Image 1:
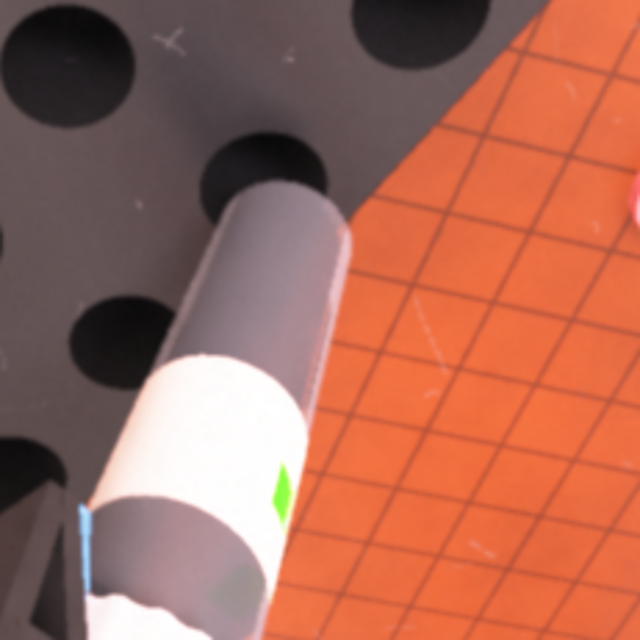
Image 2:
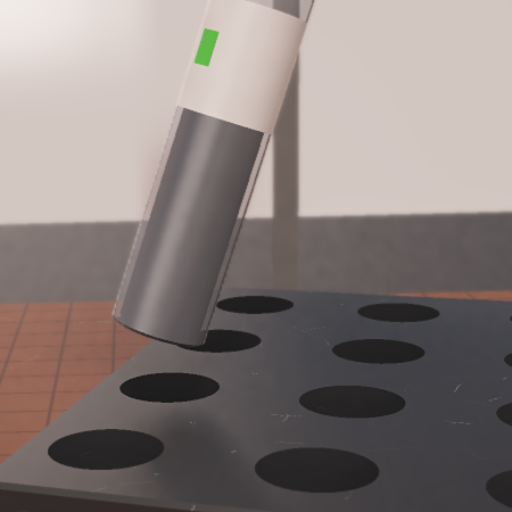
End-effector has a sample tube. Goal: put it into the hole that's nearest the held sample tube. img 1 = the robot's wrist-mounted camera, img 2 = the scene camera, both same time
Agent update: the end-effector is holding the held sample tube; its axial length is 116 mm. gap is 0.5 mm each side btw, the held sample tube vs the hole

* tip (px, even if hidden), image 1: (285, 238)
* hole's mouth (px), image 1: (263, 188)
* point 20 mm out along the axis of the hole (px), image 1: (277, 242)
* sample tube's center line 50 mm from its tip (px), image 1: (230, 396)
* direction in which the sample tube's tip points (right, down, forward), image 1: [0.30, -0.40, 0.87]
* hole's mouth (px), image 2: (169, 386)
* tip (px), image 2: (157, 331)
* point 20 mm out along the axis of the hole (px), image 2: (168, 313)
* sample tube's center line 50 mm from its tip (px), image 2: (214, 148)
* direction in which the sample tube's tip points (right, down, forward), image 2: [-0.29, 0.94, 0.16]
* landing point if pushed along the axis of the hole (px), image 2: (158, 385)
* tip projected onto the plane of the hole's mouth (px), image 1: (274, 198)
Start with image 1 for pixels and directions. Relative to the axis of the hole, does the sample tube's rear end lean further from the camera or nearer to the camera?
nearer
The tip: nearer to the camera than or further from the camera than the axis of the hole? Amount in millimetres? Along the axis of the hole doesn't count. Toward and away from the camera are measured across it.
further, 2.9 mm
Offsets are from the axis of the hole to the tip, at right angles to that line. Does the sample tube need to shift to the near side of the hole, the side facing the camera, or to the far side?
near
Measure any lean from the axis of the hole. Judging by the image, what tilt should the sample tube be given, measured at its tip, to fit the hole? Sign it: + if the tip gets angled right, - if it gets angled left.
-17°
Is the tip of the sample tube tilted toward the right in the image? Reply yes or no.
yes
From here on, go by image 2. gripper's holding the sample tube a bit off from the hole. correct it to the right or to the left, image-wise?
to the right
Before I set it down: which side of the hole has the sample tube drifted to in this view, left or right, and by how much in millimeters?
Left, 2.9 millimeters
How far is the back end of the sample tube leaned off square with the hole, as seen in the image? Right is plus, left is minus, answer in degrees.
18°
